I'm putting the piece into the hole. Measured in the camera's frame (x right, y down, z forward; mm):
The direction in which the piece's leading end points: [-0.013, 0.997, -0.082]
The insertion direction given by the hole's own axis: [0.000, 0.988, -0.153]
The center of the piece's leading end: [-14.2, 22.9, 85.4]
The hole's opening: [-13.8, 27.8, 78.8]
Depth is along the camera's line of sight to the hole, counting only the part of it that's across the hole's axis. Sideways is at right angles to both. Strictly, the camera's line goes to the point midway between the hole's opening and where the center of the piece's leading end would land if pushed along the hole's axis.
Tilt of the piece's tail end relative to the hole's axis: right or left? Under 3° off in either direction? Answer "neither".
neither

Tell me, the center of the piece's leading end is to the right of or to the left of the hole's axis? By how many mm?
Right, 0.5 mm

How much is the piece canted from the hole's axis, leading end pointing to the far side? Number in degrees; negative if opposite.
4

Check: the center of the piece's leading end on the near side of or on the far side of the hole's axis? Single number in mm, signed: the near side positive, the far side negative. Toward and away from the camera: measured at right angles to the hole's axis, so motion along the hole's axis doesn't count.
-5.7
